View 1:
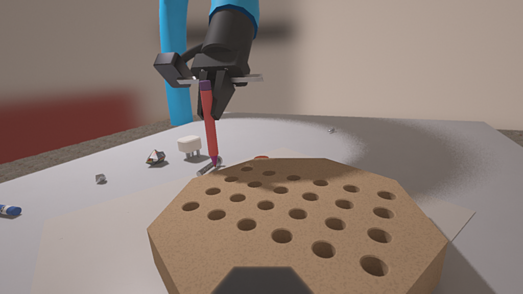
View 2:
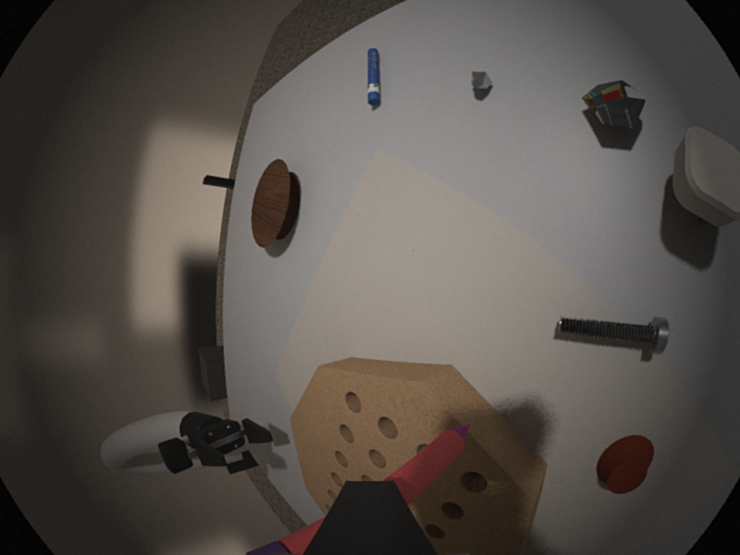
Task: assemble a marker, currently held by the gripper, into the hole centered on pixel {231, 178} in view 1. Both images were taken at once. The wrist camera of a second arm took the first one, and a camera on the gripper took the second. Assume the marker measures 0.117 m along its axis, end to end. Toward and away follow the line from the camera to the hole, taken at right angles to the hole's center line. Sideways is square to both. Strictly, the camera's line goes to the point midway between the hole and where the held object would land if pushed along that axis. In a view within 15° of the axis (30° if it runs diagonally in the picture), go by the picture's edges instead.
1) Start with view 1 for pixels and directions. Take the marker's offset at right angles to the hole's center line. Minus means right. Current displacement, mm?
19.4 mm

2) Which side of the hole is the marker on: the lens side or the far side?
the far side

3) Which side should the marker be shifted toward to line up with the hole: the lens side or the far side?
the lens side
